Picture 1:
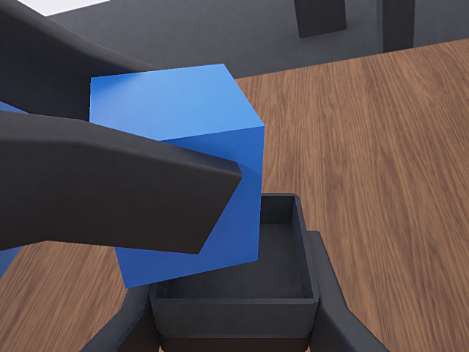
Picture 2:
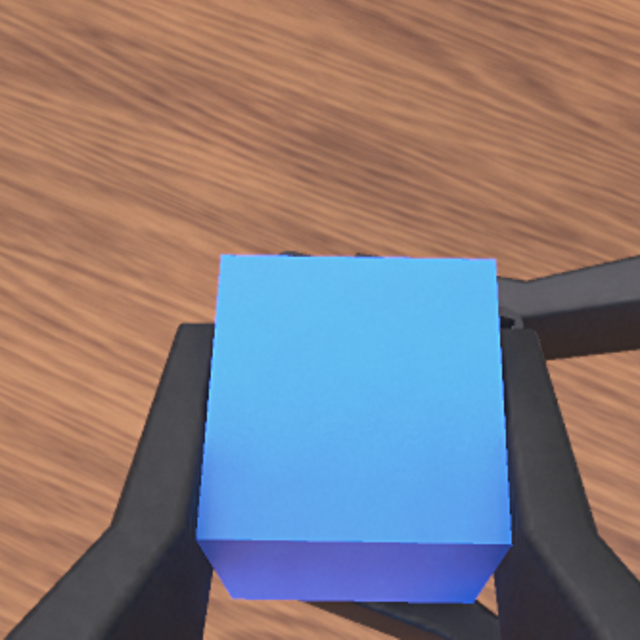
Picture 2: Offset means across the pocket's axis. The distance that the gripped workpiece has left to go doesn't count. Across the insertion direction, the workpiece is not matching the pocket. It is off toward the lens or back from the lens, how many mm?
Toward the lens, 13.8 mm.
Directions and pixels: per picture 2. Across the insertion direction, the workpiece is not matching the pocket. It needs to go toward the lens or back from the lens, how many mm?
Back from the lens, 13.8 mm.
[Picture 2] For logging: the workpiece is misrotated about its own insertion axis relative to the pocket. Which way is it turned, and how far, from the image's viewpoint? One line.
counterclockwise 15 degrees
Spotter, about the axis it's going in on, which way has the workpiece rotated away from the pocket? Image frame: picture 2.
Counterclockwise
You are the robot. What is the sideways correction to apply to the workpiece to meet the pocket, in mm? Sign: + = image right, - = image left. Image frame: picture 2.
+1.0 mm
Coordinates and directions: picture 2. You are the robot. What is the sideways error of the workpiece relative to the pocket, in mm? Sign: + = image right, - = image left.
-1.0 mm
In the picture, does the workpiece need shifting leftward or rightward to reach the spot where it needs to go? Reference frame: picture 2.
It needs shifting rightward.
